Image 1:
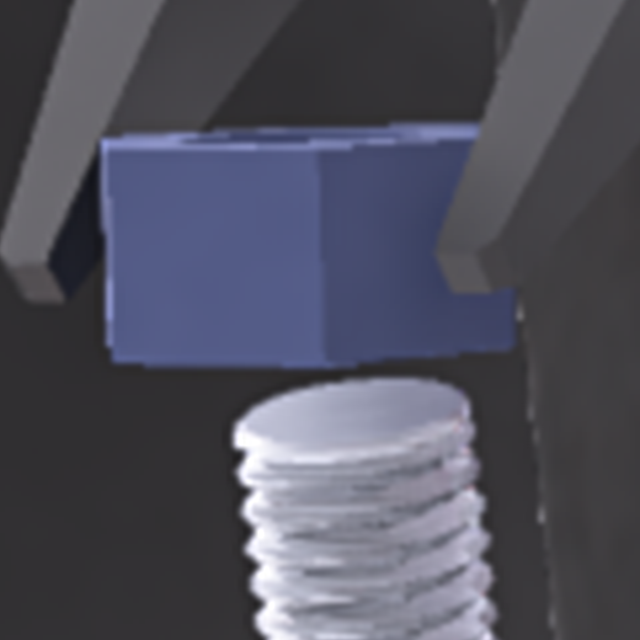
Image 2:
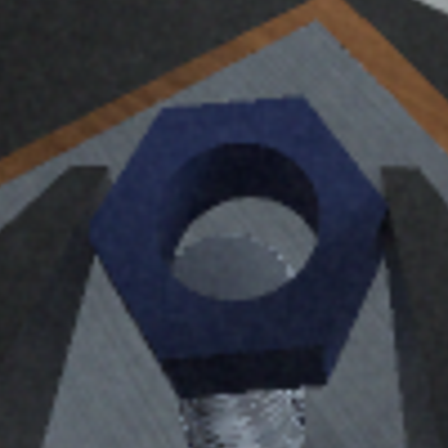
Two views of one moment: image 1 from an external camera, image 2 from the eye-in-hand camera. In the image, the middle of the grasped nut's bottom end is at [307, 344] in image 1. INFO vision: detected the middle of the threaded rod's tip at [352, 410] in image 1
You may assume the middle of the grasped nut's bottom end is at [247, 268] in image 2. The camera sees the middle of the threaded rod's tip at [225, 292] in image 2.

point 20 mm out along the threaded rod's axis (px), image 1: [323, 173]

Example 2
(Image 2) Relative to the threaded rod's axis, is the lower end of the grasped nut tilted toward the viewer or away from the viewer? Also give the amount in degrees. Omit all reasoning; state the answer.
10° away
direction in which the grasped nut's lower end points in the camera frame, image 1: [0.03, 1.00, 0.04]
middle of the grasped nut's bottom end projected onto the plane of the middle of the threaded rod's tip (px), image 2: [249, 290]
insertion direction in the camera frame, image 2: [0.02, 0.73, 0.68]
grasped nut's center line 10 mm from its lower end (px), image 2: [241, 239]
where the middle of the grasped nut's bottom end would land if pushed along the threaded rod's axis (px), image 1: [315, 410]

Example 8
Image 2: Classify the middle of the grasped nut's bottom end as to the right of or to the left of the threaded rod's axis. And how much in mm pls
3 mm right
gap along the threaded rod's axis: 6 mm
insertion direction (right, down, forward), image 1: [0.11, 0.98, 0.19]
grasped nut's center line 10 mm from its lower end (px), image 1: [303, 222]
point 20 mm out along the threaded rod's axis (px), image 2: [213, 209]
